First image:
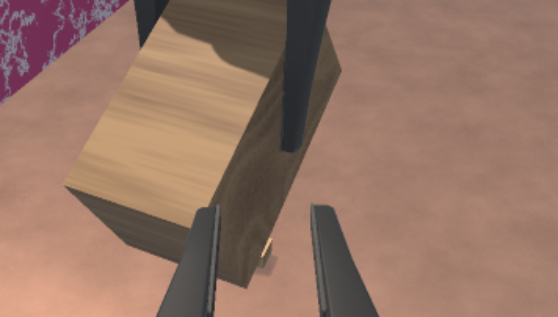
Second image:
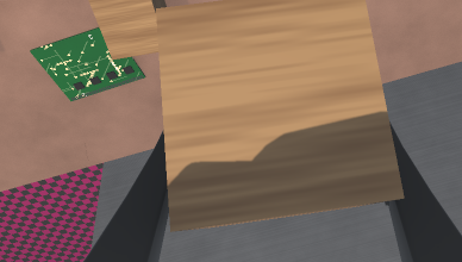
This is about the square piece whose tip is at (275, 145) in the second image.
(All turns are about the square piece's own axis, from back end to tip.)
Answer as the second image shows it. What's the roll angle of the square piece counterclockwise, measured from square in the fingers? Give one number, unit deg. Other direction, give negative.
7
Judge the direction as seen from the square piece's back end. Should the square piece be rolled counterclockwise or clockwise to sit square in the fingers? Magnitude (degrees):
7° clockwise
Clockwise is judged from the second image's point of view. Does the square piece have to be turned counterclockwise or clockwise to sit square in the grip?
Clockwise
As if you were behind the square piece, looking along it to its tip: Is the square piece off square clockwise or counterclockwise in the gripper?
Counterclockwise
